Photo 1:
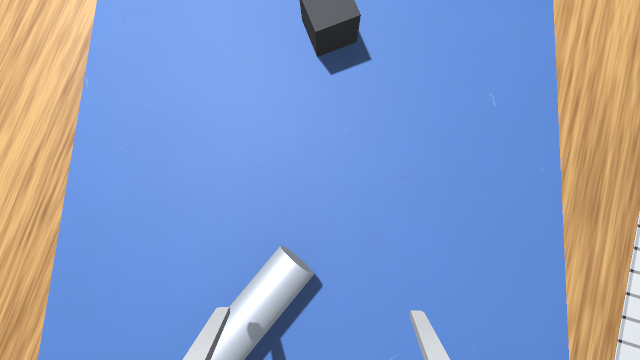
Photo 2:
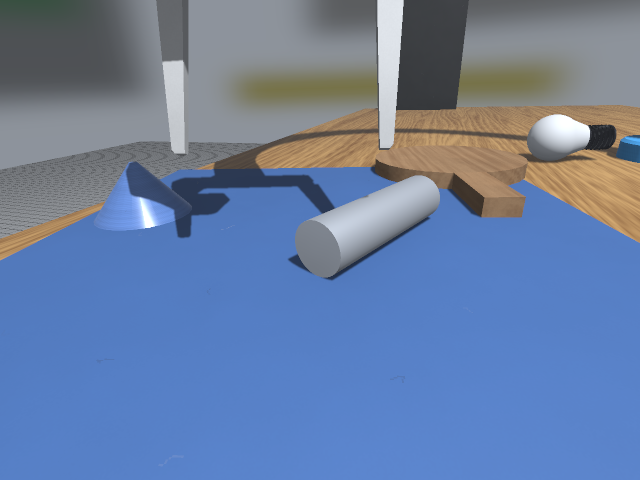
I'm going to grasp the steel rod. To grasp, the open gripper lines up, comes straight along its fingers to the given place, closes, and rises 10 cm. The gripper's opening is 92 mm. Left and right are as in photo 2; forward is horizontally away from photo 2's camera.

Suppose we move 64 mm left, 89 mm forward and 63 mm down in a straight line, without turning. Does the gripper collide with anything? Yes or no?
Yes
